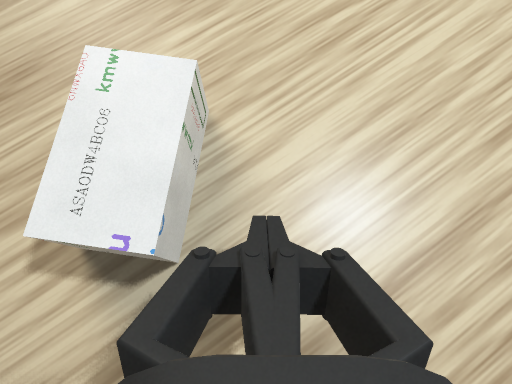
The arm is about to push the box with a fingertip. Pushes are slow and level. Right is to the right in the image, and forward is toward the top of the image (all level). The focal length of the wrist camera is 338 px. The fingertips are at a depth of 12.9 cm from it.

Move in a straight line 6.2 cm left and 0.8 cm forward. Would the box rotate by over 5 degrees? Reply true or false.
true

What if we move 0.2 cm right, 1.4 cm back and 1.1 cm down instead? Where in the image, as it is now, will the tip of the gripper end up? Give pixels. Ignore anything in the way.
[269, 275]

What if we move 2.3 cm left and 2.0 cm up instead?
[197, 227]

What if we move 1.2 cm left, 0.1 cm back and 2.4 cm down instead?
[237, 246]

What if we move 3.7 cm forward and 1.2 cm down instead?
[264, 157]

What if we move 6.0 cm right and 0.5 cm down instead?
[415, 238]
